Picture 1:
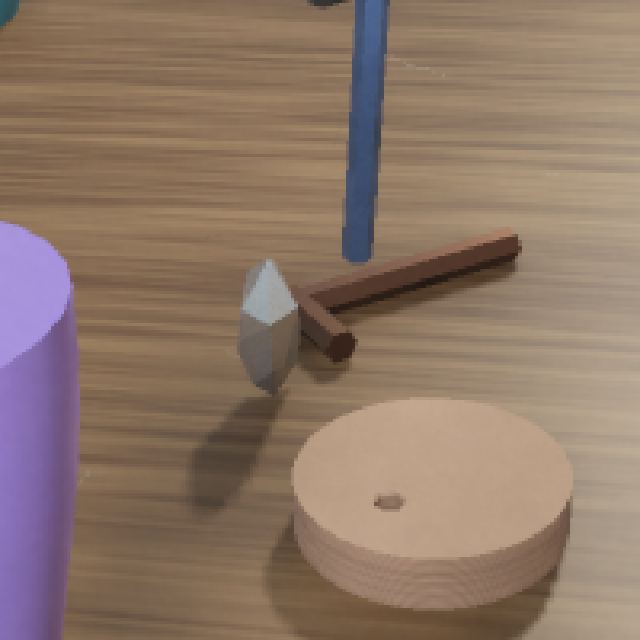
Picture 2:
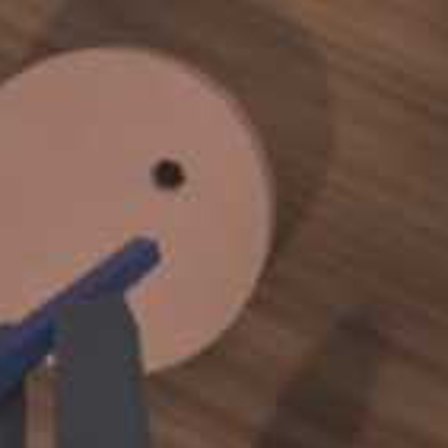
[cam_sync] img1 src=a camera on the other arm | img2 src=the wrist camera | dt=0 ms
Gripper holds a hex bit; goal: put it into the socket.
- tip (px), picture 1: (357, 258)
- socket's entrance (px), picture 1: (389, 501)
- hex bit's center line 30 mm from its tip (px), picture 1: (370, 42)
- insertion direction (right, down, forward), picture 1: [0.03, 0.80, 0.60]
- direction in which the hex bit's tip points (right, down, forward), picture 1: [-0.04, 0.83, 0.55]
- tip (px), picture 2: (144, 254)
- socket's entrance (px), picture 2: (167, 176)
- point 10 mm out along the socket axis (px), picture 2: (155, 185)
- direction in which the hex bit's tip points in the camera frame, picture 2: [0.36, -0.10, 0.93]
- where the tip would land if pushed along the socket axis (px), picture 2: (194, 205)
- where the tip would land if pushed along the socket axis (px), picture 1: (360, 491)
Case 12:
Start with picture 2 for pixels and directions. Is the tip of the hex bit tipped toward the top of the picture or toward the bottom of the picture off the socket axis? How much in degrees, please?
up, 2°
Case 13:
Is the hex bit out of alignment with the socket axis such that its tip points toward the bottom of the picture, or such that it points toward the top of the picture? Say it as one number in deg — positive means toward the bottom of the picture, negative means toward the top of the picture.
-2
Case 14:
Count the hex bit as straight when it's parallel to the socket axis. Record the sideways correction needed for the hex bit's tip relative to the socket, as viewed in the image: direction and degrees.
Left, 5°
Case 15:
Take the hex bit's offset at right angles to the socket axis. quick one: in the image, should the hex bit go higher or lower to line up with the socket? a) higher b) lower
a
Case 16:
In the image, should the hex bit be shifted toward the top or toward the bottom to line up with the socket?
Toward the top
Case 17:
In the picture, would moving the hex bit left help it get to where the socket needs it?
Yes
